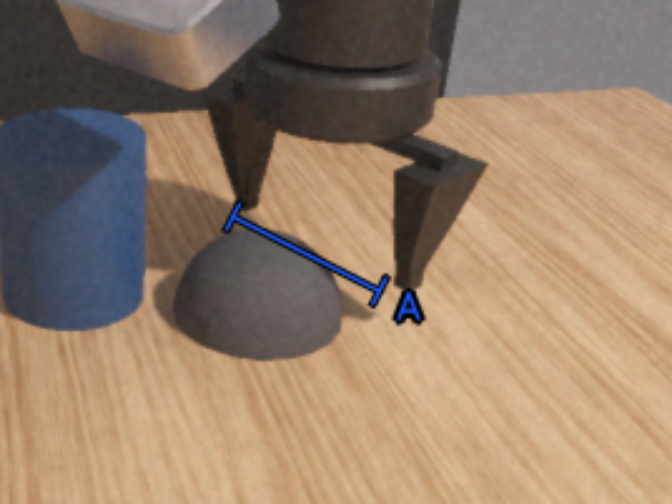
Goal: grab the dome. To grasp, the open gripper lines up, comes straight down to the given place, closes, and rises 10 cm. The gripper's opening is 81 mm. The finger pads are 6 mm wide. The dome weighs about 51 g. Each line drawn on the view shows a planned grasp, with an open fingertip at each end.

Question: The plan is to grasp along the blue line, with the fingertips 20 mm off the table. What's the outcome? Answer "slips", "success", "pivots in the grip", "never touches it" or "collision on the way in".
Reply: slips
